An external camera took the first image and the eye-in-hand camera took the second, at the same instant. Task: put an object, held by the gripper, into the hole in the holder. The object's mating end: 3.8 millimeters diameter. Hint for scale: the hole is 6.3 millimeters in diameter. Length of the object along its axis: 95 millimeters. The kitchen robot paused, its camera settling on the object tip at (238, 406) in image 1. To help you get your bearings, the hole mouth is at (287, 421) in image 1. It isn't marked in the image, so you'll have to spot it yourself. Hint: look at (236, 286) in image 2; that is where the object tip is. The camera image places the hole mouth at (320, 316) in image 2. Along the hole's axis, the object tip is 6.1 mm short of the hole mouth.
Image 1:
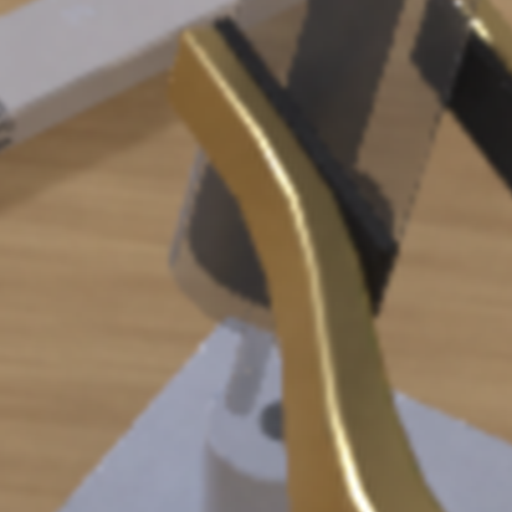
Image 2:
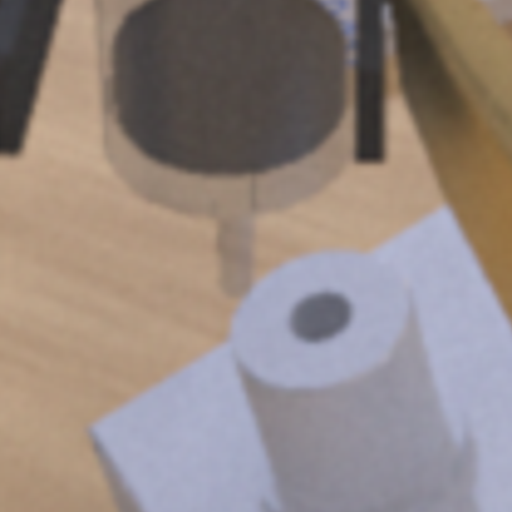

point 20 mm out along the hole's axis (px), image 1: (296, 290)
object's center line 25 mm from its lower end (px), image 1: (291, 223)
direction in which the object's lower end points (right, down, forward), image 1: [-0.18, 0.67, 0.72]
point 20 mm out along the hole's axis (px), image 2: (271, 155)
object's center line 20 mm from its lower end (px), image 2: (231, 114)
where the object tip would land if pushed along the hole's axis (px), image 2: (251, 333)
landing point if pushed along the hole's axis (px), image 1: (235, 445)

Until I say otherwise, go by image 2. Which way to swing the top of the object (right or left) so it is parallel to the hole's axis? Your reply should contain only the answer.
left

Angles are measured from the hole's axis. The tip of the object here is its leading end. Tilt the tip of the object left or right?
Right
